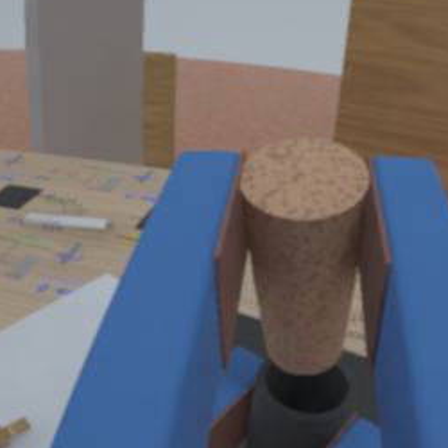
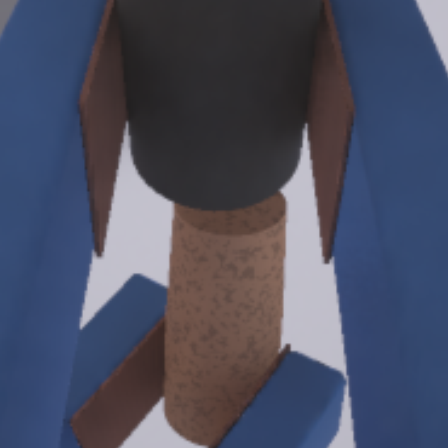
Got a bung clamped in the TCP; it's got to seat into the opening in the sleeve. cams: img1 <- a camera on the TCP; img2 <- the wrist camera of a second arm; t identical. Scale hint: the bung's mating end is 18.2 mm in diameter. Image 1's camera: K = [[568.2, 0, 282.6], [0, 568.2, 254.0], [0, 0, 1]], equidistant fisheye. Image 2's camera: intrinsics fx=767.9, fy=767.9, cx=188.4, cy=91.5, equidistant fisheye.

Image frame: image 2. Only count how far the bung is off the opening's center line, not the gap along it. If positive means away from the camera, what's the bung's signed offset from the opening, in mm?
-0.7 mm
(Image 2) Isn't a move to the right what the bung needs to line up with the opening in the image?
No
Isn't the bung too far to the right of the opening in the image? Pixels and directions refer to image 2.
Yes
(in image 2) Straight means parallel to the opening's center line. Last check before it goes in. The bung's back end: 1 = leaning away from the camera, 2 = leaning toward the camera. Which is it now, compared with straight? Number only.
2
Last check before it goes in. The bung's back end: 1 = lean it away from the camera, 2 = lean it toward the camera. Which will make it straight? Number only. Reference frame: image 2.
1
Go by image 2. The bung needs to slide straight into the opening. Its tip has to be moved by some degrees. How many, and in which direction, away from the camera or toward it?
17 degrees, toward the camera.
